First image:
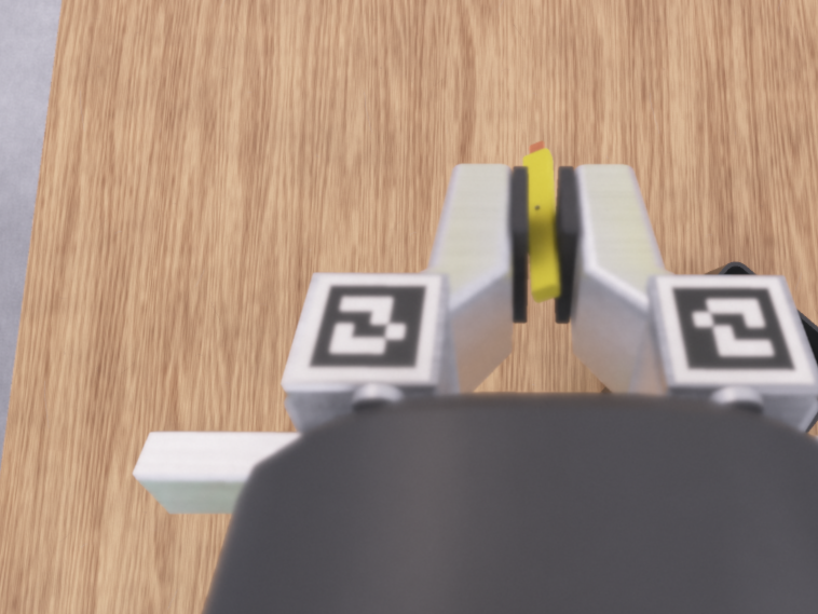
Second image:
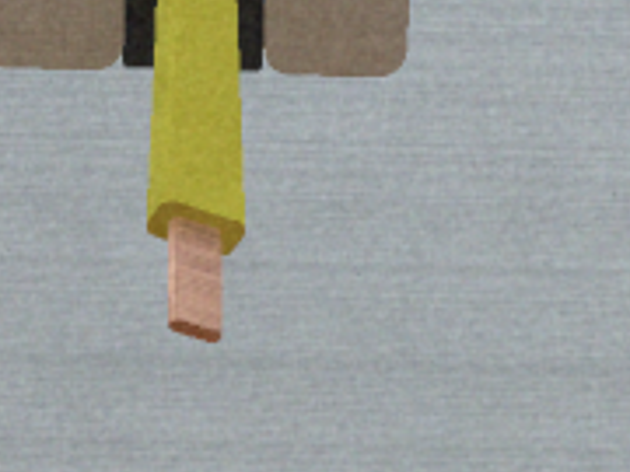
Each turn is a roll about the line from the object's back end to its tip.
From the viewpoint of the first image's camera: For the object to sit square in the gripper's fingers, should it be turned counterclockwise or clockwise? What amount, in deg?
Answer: Clockwise, 23 degrees

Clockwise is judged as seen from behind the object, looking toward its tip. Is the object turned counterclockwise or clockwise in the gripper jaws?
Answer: Counterclockwise

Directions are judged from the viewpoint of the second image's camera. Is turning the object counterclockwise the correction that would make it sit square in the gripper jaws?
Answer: Yes

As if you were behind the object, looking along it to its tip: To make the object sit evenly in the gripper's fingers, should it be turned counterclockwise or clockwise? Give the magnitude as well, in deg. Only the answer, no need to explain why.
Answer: Clockwise, 23 degrees
